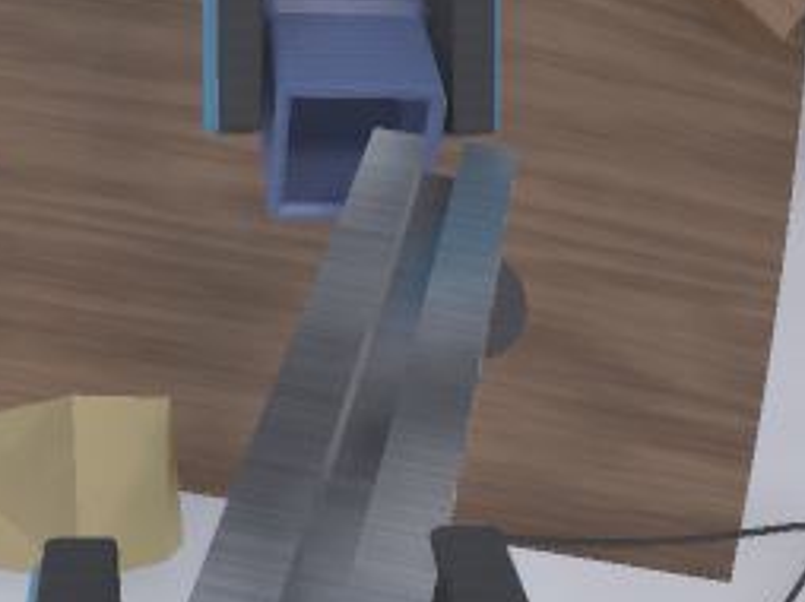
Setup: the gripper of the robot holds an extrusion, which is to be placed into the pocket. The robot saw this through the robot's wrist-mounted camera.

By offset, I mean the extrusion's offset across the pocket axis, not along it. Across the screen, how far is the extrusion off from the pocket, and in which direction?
10 mm to the right
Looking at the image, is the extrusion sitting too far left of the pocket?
No
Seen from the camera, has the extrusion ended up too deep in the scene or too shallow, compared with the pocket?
Too shallow
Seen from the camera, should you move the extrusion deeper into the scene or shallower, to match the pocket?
Deeper
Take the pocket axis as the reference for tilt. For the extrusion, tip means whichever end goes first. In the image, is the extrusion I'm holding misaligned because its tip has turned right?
Yes
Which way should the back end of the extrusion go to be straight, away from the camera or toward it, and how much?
Away from the camera, 15 degrees.
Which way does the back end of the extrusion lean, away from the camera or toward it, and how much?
Toward the camera, 15 degrees.
